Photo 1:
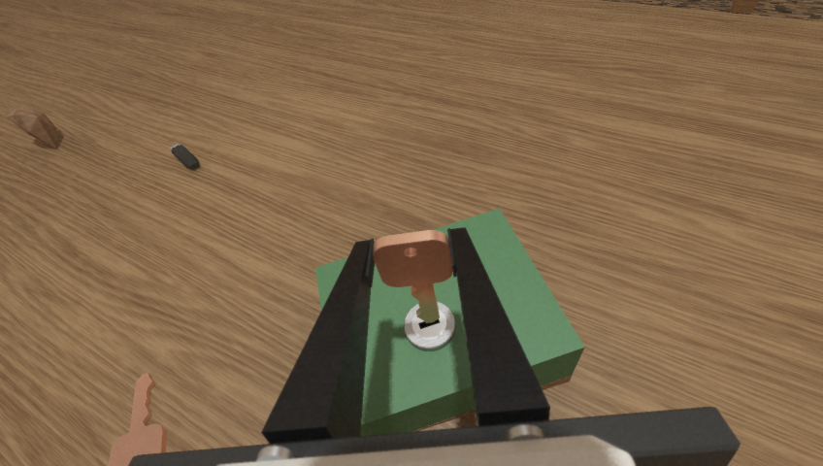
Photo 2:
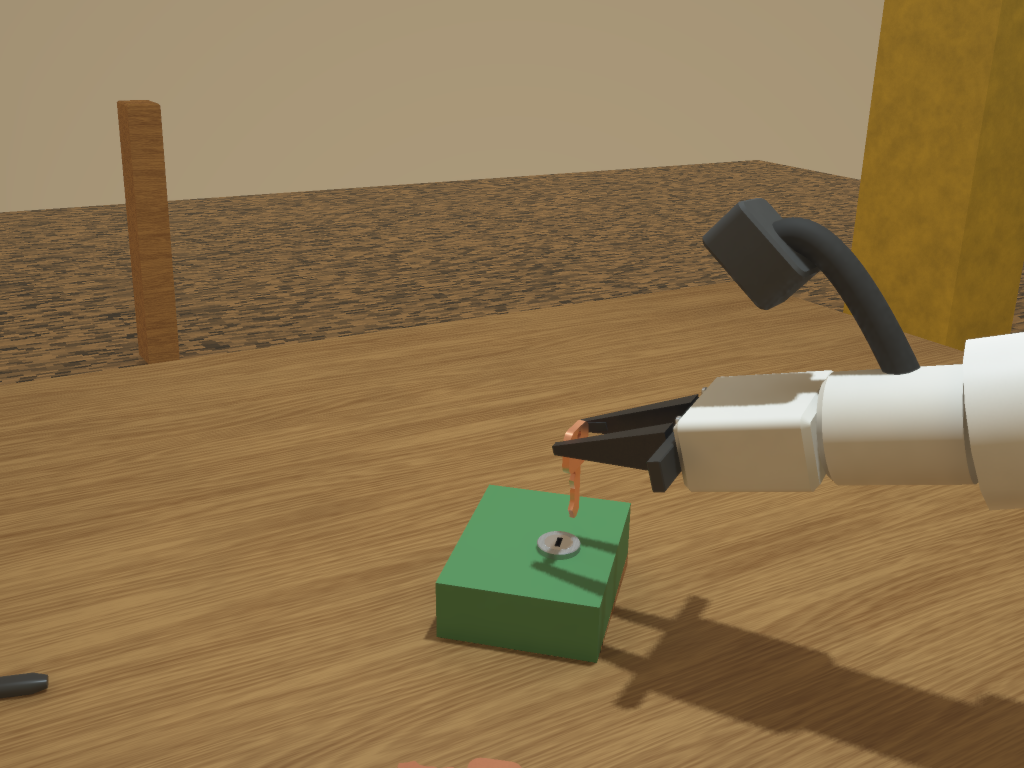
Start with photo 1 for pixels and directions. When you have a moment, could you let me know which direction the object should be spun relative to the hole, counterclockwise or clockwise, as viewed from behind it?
Counterclockwise

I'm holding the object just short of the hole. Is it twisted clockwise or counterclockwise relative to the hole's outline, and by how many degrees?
Clockwise, 13 degrees.

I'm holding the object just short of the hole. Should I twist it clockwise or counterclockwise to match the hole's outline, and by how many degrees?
Counterclockwise, 13 degrees.

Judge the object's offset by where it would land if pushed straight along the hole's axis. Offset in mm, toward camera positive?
6.6 mm

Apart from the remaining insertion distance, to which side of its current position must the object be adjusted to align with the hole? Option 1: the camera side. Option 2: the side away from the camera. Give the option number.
2

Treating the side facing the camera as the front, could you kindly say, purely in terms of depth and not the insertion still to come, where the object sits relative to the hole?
In front of it
